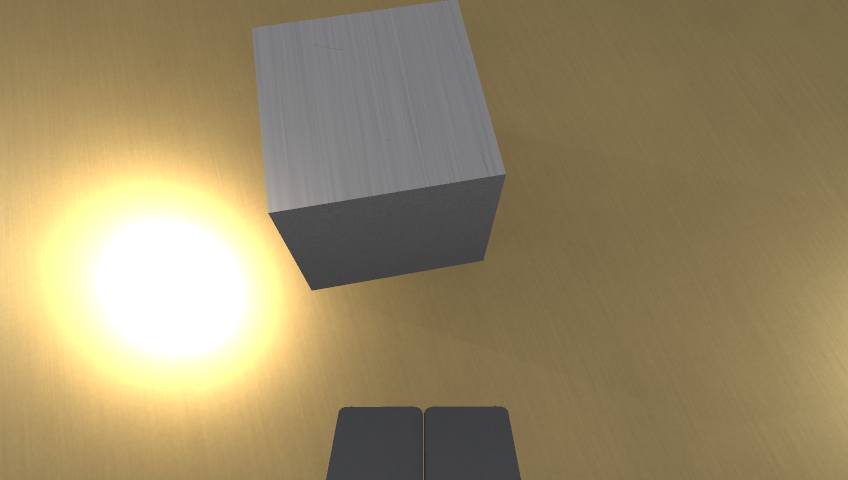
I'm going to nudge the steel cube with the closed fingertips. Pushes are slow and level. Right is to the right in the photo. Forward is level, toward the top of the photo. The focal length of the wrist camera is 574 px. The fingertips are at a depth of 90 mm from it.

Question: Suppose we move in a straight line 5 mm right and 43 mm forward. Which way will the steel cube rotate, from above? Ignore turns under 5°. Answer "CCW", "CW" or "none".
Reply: CCW

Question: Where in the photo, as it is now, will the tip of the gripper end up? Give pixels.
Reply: [451, 181]

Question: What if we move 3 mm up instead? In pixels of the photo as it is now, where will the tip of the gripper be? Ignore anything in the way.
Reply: [423, 418]

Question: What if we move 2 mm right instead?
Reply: [433, 420]
